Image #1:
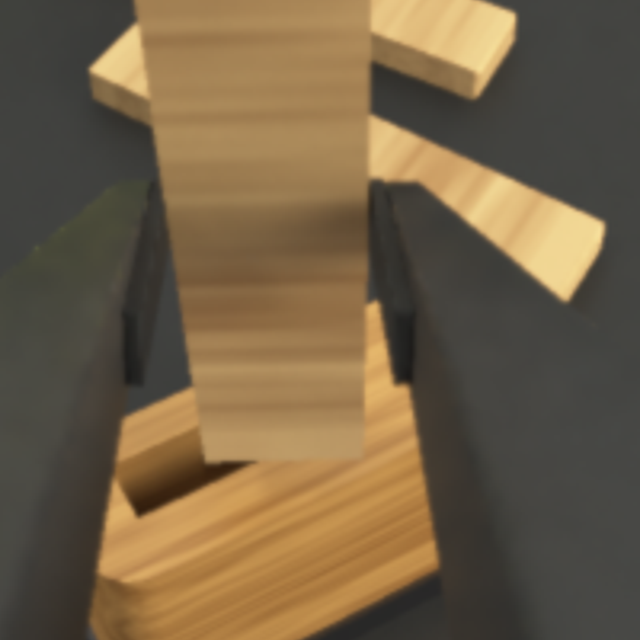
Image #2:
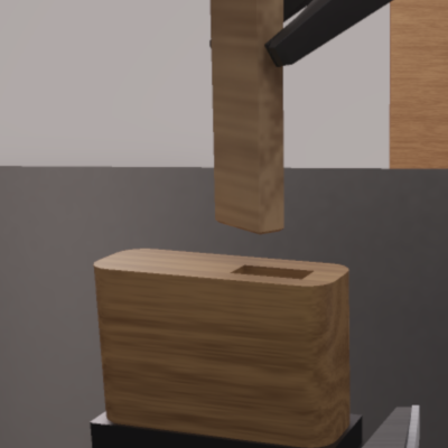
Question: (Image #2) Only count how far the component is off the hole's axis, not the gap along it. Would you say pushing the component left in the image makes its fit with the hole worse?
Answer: Yes
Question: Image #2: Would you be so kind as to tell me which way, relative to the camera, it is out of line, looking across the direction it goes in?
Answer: Away from the camera
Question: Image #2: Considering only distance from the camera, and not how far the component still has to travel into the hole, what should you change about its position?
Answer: Move it closer to the camera
